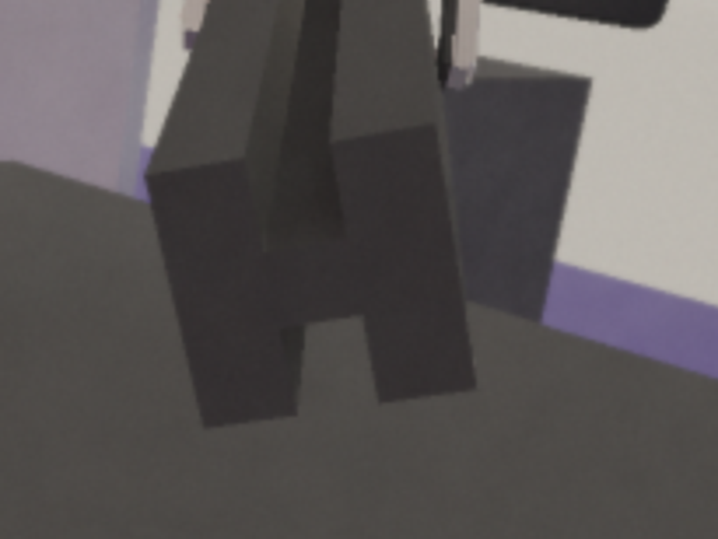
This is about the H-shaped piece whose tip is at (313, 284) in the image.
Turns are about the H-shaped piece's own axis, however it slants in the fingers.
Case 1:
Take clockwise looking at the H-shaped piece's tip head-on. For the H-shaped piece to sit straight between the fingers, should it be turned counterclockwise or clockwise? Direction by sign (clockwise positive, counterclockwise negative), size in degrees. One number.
19
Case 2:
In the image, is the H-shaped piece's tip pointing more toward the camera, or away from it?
toward
